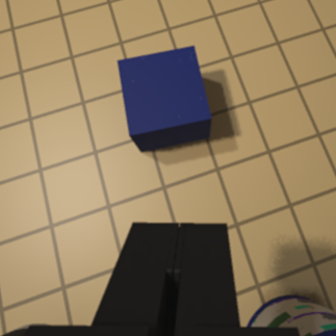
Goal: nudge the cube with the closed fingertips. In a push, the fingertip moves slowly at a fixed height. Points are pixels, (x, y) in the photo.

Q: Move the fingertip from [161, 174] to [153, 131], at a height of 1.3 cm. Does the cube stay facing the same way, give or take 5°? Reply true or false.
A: false
